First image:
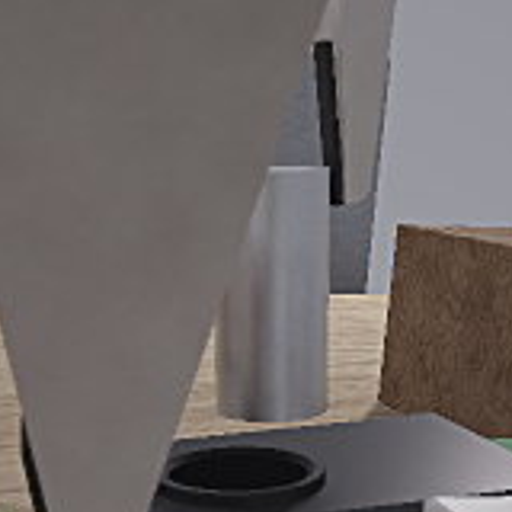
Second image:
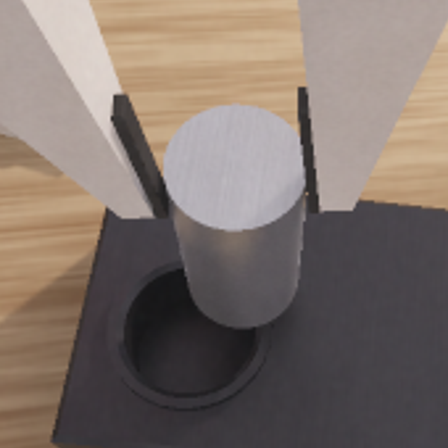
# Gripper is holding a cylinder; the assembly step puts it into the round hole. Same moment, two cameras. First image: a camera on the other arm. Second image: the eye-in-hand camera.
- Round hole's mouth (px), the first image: [238, 467]
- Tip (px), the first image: [271, 409]
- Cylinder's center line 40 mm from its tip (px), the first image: [270, 189]
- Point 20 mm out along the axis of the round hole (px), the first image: [236, 360]
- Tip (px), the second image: [243, 275]
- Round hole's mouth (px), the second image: [190, 326]
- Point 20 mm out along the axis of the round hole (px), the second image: [180, 291]
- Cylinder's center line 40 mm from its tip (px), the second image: [237, 176]
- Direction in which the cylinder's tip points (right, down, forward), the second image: [-0.08, 0.44, 0.89]
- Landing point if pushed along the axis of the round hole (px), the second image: [244, 290]
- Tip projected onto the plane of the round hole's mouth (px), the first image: [271, 450]

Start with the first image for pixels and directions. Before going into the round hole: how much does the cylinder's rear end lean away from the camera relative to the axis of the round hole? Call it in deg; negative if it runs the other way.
0.8

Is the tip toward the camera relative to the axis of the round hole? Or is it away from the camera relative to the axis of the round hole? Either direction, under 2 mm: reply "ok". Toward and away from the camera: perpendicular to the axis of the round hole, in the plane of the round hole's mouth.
Away

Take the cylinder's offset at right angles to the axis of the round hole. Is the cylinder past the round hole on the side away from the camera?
Yes
